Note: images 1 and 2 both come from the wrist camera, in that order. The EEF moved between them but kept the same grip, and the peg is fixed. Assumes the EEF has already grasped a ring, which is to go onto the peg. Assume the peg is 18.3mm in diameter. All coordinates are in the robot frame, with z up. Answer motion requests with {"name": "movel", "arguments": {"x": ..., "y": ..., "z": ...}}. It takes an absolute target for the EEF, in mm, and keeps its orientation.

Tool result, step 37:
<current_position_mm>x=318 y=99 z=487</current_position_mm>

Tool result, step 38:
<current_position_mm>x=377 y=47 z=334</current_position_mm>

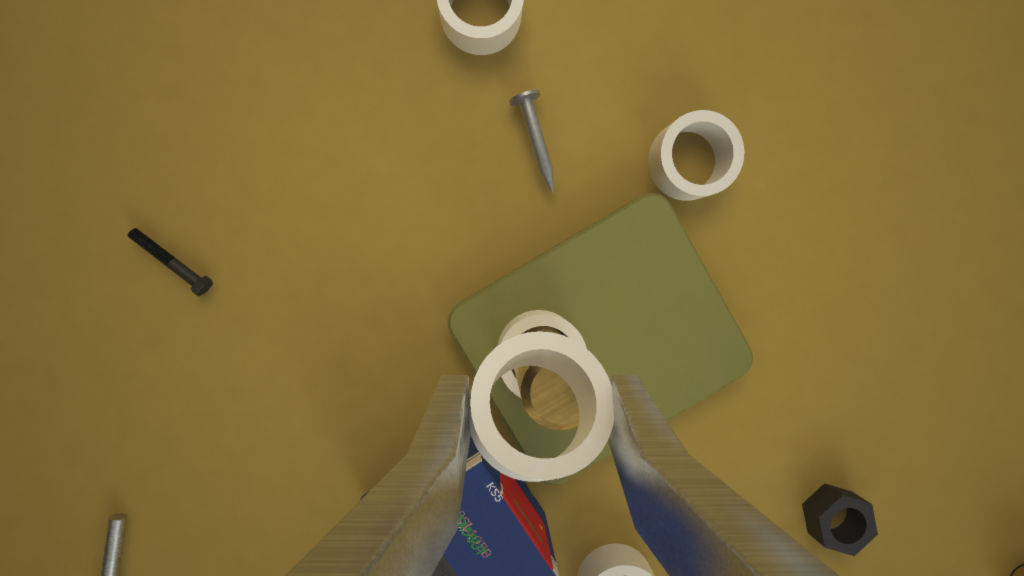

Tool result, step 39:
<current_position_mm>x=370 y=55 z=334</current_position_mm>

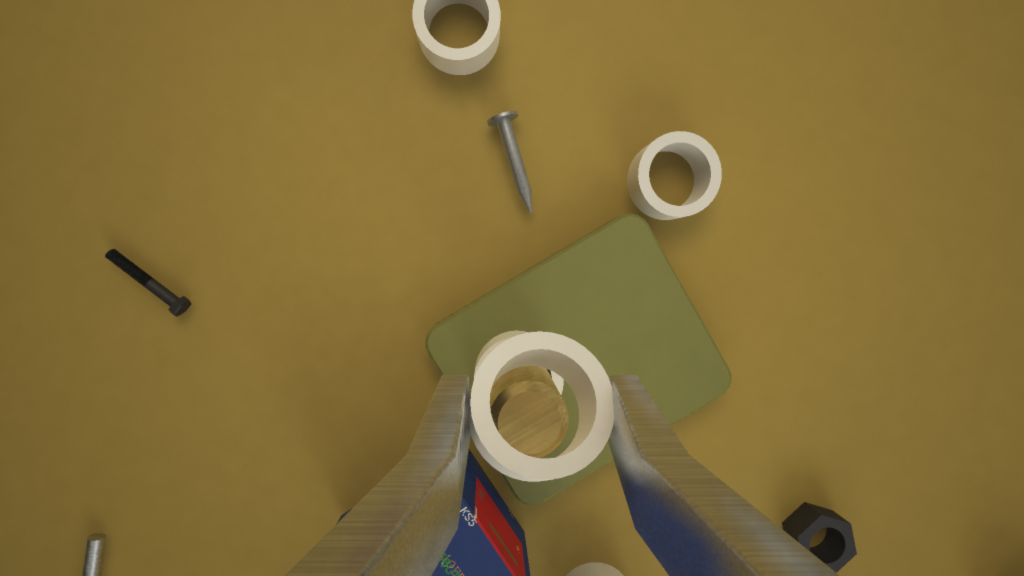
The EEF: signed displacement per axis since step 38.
x=-7 y=8 z=0
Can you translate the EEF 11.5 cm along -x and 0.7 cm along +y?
{"name": "movel", "arguments": {"x": 255, "y": 62, "z": 334}}
